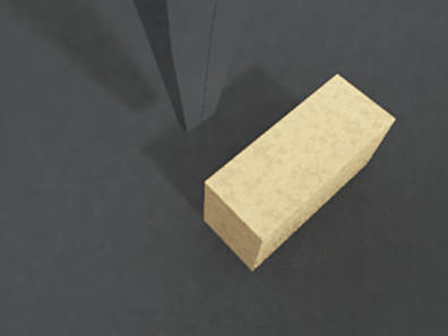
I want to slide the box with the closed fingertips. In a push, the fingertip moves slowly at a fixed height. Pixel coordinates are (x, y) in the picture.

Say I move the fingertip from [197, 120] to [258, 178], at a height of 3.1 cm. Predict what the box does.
It slides, and turns counterclockwise by about 15° (seen from above).
